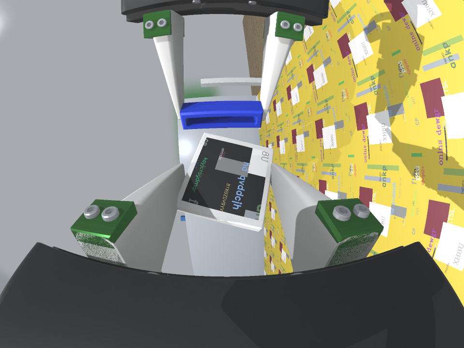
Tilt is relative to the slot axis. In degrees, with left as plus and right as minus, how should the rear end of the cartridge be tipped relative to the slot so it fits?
-15°
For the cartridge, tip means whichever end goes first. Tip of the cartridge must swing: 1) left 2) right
1
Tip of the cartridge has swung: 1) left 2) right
2
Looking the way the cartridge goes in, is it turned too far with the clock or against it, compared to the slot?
With it
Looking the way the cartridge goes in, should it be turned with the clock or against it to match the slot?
Against it
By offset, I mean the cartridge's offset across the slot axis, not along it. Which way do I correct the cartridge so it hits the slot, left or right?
left
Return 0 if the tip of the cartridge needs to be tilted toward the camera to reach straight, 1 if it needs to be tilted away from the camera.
1
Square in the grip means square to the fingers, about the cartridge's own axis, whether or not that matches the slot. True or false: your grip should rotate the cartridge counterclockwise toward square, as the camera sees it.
True
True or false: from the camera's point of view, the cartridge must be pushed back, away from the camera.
False
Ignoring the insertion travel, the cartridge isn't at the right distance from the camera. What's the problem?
It's too far from the camera.
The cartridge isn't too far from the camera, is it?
Yes, it is.
